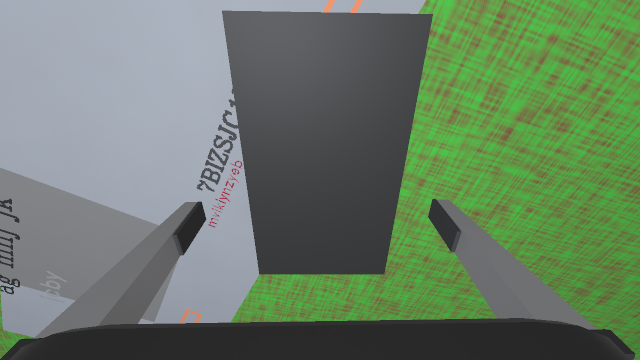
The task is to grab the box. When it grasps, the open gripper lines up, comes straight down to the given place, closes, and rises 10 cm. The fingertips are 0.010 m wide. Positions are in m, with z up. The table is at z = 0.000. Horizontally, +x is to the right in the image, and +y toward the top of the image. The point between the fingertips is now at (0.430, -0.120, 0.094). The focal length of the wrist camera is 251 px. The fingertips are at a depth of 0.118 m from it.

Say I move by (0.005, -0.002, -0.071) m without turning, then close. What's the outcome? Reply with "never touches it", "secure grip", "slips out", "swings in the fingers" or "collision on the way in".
secure grip

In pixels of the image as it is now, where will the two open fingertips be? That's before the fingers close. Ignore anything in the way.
(250, 155) and (396, 154)

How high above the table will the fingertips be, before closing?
0.023 m

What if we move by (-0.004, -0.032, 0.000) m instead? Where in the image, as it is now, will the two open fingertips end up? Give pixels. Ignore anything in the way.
(210, 260) and (410, 258)

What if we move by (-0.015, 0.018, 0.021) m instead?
(128, 202) and (420, 199)

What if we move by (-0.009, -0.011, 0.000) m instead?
(190, 228) and (407, 226)

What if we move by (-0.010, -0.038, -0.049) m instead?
(228, 214) and (377, 212)

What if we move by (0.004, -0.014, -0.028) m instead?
(234, 202) and (412, 200)

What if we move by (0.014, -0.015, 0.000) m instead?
(238, 235) and (450, 232)

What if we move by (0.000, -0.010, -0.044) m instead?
(234, 183) and (399, 182)

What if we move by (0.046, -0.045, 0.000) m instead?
(305, 276) and (495, 273)
